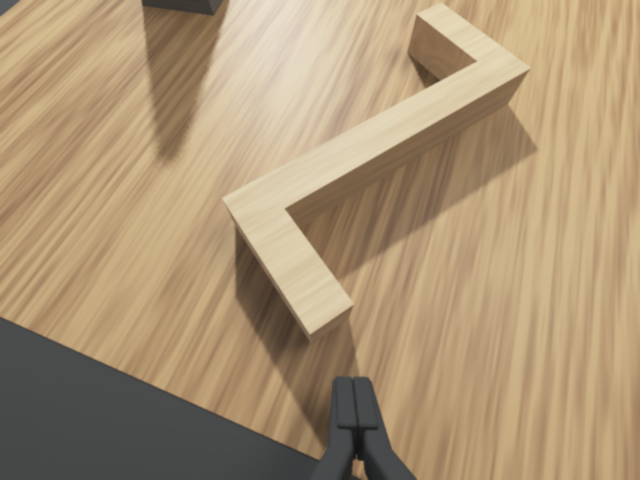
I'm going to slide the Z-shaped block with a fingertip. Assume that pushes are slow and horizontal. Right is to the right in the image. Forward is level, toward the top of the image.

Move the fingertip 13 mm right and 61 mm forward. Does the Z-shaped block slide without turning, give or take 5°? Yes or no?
Yes
